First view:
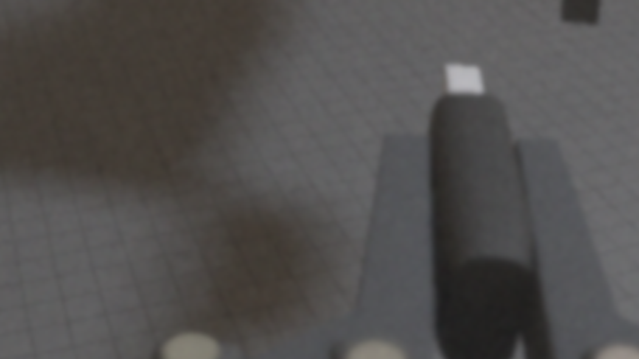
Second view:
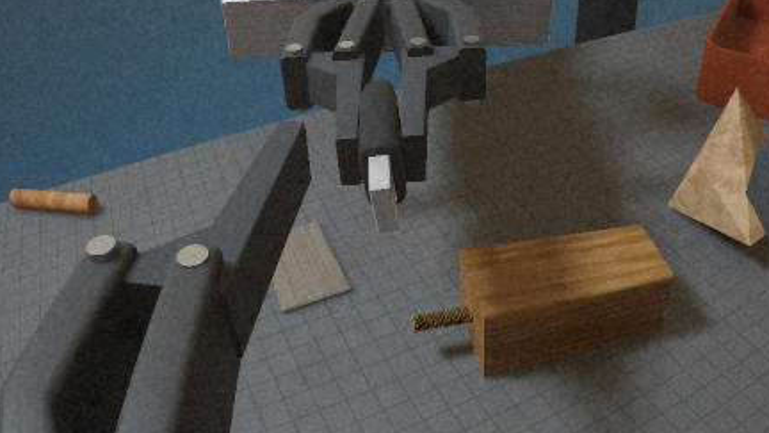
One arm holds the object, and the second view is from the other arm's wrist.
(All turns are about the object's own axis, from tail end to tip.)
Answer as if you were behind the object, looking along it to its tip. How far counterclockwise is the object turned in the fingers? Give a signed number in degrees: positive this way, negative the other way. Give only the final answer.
-4
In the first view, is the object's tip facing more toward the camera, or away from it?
away
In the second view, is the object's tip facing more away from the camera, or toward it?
toward
